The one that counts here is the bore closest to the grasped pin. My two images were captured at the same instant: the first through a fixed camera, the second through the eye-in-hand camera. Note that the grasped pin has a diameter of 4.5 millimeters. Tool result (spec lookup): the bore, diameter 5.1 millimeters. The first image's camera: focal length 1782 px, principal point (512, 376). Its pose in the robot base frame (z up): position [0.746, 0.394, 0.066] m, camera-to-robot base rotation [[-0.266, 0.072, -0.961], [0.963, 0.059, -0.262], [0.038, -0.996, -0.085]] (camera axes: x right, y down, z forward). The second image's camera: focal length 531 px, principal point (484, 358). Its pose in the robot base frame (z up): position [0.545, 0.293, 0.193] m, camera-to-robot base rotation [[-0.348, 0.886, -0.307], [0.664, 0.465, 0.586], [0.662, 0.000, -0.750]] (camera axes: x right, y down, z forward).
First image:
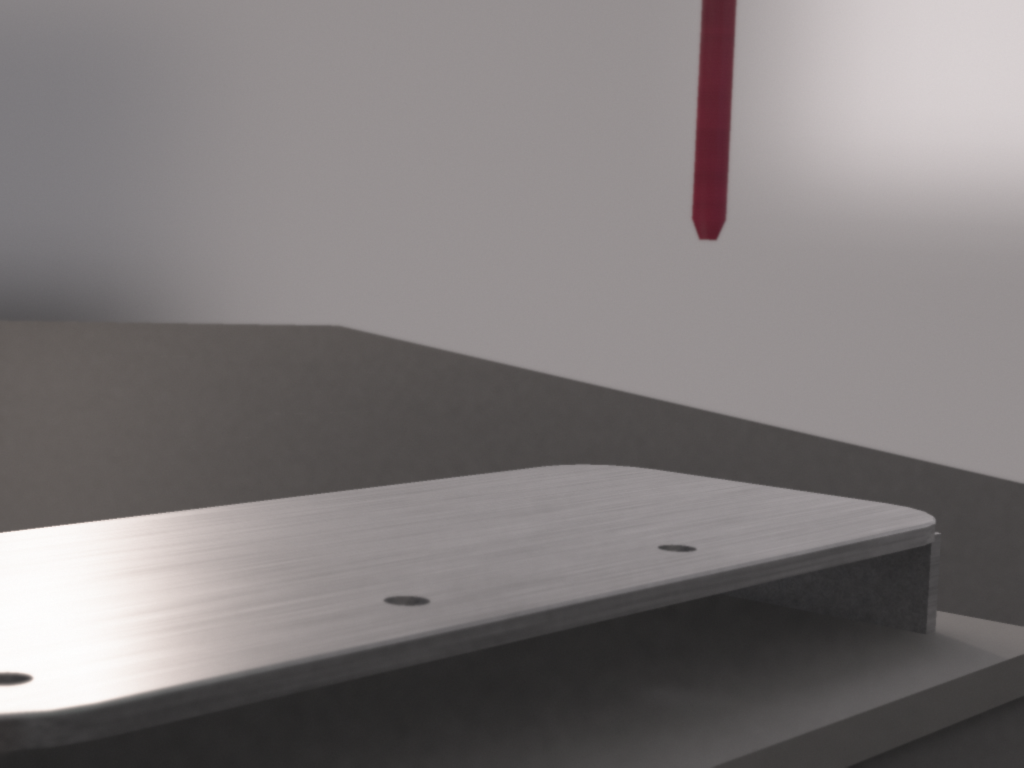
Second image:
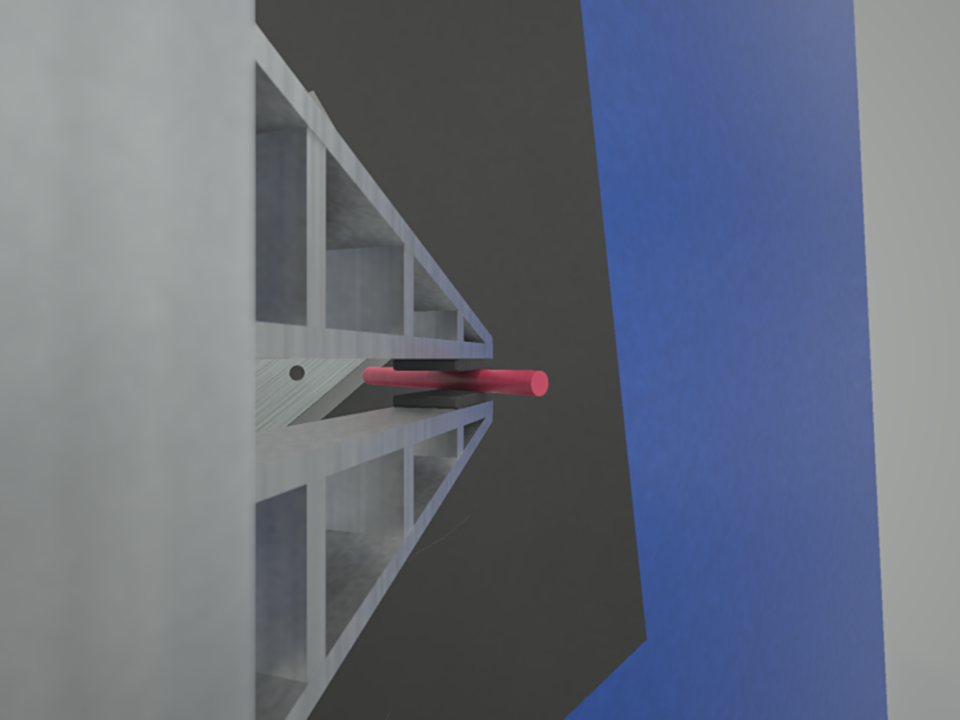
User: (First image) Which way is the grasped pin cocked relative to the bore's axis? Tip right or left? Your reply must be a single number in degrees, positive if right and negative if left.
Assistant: 0.0
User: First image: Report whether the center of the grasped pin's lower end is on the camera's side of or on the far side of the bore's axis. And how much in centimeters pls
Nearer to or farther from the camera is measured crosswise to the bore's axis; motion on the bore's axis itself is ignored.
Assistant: 0.09 cm to the far side
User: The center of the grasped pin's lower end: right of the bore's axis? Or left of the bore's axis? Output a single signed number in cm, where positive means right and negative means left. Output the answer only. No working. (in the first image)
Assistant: 0.21
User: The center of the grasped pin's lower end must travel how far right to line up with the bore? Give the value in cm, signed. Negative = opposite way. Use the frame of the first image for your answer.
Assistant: -0.21
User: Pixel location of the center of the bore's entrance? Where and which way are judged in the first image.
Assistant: (677, 548)
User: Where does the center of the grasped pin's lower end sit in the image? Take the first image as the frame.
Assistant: (708, 240)
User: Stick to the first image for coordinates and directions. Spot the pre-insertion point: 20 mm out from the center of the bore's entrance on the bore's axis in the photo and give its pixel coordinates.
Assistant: (684, 396)
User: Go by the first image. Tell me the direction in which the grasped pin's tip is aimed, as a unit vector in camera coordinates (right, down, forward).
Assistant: [-0.04, 1.00, 0.09]
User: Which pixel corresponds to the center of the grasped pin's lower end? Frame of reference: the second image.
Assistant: (365, 375)
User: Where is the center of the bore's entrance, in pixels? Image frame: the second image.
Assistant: (297, 373)
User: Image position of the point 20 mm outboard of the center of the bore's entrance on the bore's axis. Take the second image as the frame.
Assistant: (324, 374)
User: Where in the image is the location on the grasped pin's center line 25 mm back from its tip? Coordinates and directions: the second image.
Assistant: (418, 377)
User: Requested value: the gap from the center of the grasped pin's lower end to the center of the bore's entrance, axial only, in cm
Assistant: 4.03
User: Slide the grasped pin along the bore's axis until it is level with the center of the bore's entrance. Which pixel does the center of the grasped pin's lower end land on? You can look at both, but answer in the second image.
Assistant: (304, 372)
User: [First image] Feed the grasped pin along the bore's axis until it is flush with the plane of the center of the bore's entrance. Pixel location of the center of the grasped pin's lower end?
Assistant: (693, 548)
